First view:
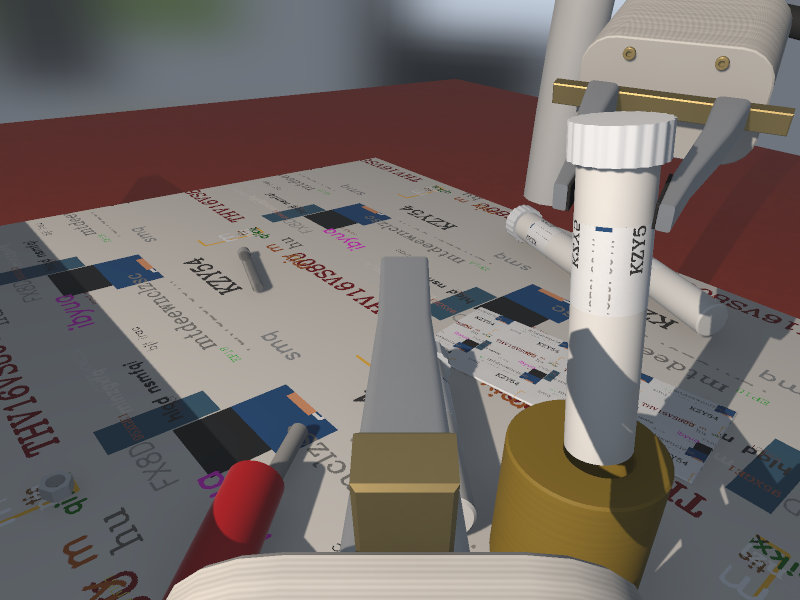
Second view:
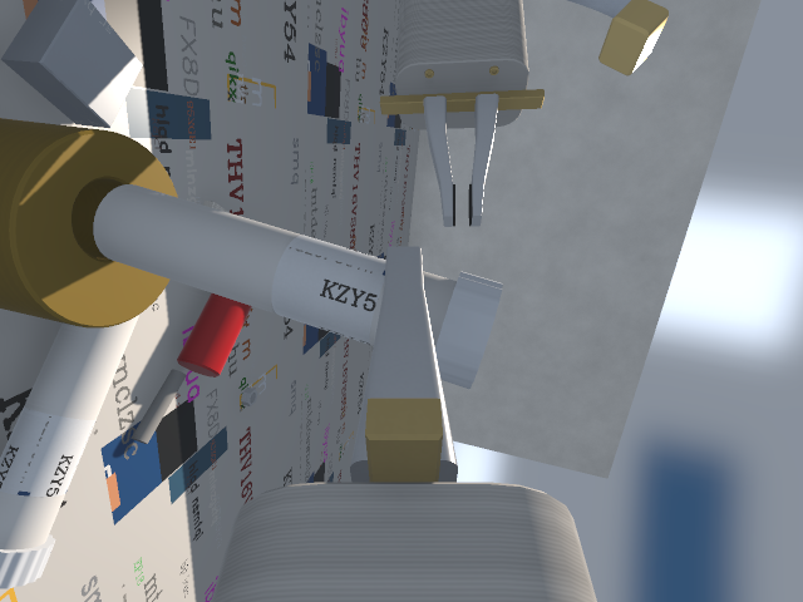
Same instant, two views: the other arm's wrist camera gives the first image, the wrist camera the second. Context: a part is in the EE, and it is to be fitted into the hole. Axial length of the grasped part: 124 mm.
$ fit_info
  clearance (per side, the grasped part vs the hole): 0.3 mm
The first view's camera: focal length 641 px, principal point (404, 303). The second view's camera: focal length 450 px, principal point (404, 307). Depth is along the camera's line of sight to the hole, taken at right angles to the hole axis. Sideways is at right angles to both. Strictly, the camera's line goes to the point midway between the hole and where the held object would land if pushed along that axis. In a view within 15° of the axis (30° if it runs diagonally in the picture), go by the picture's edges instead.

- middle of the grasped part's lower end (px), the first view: (598, 446)
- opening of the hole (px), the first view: (599, 452)
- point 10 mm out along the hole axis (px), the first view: (604, 433)
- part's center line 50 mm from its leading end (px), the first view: (606, 331)
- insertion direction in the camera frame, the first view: [-0.05, 0.88, 0.47]
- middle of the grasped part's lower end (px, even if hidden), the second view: (124, 222)
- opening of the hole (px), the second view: (111, 220)
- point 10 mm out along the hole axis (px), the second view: (136, 224)
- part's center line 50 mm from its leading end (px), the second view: (259, 265)
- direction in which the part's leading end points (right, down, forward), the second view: [-0.95, -0.30, 0.14]
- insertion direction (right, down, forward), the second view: [-0.96, -0.18, 0.21]
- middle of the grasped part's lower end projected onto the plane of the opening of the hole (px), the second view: (115, 221)
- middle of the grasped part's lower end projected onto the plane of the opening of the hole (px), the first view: (596, 453)
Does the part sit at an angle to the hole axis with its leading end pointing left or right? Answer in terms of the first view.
right
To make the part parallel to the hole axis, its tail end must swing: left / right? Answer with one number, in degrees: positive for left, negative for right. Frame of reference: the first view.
-7.8
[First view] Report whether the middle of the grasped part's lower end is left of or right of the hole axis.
left
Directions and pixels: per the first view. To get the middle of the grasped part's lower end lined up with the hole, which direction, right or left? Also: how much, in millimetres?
right, 1.0 mm
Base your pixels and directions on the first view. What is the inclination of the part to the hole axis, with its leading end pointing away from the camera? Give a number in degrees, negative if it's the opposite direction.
-2.1
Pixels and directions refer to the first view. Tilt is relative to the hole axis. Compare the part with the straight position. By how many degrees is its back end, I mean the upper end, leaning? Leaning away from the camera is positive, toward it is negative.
+2.1°
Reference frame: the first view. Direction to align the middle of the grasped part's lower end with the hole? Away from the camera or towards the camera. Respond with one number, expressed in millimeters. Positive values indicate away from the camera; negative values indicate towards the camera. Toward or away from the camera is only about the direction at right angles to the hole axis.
+1.1
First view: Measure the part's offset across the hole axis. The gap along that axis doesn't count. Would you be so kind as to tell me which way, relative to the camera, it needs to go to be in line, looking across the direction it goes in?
Away from the camera
